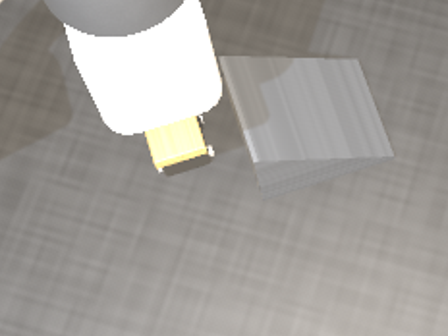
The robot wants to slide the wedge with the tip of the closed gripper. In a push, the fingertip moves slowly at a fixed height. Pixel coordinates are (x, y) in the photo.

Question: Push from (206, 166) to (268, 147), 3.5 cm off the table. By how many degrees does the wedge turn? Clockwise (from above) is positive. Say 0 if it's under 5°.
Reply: -13
